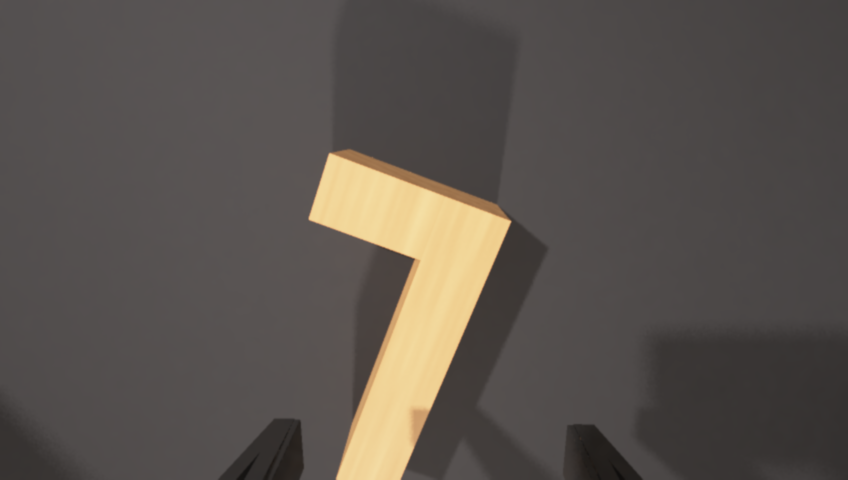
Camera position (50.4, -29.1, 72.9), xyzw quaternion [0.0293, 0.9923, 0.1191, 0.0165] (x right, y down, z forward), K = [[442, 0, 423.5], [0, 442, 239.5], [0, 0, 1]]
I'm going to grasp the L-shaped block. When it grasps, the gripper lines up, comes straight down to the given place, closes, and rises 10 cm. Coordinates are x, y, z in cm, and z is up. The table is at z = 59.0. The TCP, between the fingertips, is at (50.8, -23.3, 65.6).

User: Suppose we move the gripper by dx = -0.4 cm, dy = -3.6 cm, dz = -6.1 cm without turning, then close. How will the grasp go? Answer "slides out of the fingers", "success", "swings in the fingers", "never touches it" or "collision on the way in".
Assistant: collision on the way in

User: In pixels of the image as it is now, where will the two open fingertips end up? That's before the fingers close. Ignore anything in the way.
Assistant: (358, 206) and (522, 208)

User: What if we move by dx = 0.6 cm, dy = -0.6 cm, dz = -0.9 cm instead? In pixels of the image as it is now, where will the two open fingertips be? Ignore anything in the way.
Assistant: (284, 389) and (525, 394)

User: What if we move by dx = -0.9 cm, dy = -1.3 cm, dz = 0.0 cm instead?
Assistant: (341, 380) and (615, 384)

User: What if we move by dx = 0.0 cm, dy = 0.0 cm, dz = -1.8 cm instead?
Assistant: (325, 391) and (542, 394)

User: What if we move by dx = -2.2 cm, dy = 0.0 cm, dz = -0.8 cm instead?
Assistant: (419, 414) and (664, 419)

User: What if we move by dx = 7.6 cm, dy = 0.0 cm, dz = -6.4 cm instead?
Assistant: (136, 322) and (281, 324)
